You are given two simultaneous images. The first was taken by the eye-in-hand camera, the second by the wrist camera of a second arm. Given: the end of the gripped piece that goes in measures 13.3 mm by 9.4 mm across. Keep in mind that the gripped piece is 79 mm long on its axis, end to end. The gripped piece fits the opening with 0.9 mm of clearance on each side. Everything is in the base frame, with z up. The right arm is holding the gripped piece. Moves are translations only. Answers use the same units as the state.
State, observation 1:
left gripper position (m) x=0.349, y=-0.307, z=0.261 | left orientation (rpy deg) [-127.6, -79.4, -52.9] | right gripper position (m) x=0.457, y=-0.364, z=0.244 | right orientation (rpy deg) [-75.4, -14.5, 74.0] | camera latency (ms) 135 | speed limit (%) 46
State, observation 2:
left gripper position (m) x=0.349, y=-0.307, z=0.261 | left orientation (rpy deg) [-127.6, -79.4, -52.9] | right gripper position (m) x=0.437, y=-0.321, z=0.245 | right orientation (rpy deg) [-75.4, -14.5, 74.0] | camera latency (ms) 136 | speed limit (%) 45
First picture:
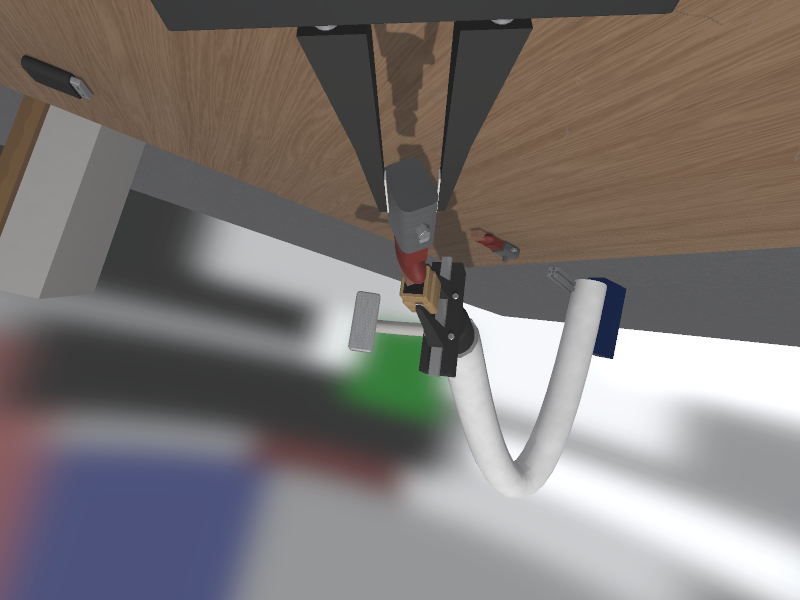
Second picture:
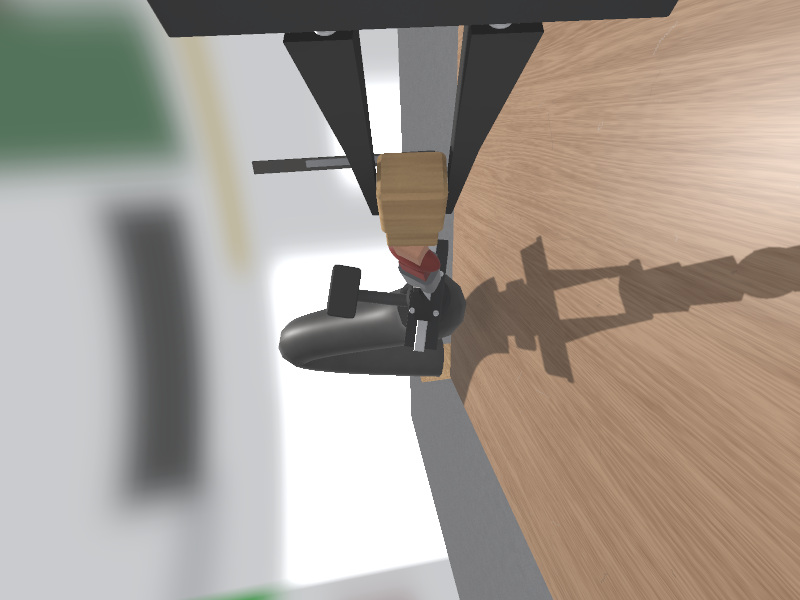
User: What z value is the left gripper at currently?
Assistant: 0.261
